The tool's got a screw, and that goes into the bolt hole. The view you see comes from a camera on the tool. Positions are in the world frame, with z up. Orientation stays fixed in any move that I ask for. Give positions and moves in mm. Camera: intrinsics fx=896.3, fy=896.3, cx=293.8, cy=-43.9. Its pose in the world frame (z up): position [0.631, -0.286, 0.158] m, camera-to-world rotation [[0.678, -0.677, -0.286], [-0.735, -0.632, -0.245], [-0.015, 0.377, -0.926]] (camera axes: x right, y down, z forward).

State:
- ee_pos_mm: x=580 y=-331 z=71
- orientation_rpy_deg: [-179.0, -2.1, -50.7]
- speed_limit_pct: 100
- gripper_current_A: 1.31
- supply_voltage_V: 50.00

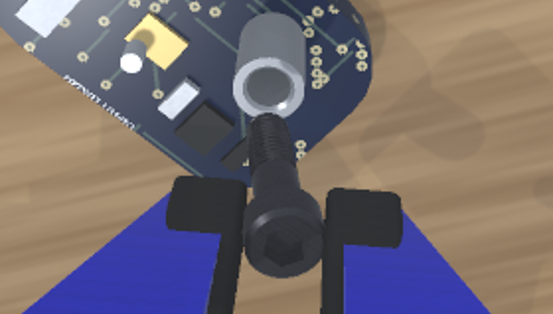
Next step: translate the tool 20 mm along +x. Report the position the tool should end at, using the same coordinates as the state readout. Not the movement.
x=600 y=-331 z=71

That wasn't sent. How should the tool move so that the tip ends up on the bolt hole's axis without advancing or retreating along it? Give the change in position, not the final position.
x=-1 y=0 z=0
